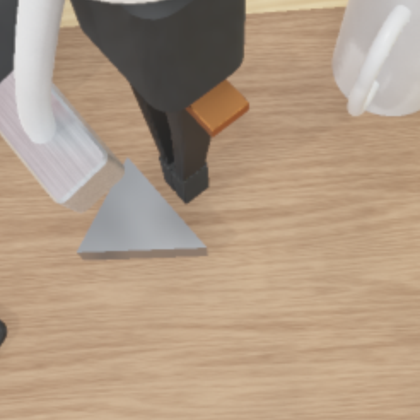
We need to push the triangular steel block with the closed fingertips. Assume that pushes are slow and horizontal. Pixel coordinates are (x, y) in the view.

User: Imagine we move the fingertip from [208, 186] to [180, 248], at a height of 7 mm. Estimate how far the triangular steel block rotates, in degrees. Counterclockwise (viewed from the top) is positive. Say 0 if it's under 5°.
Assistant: -31
